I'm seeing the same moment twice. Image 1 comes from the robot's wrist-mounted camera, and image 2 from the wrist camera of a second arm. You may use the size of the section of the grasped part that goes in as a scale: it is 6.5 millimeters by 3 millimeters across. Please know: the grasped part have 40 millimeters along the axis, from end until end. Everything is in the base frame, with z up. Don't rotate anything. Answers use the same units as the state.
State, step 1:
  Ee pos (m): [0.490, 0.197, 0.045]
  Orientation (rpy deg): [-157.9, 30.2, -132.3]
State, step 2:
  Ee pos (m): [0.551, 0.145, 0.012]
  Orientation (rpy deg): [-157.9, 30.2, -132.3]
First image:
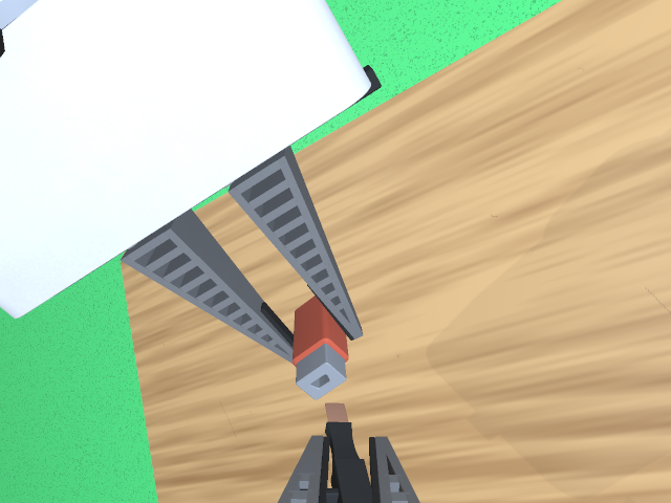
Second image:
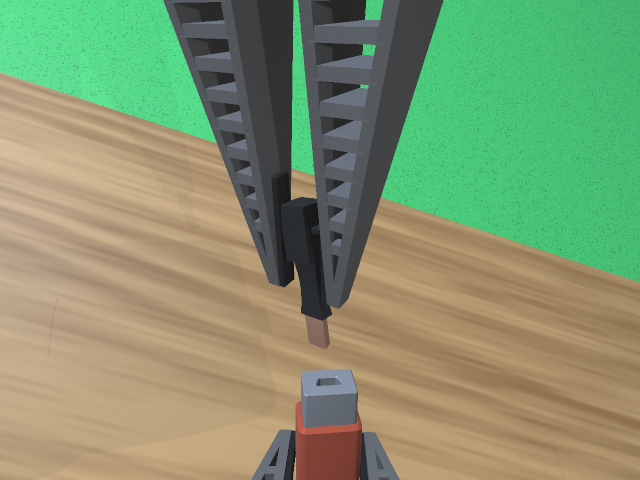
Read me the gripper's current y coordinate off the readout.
0.145
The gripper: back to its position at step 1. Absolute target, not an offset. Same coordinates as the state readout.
[0.490, 0.197, 0.045]
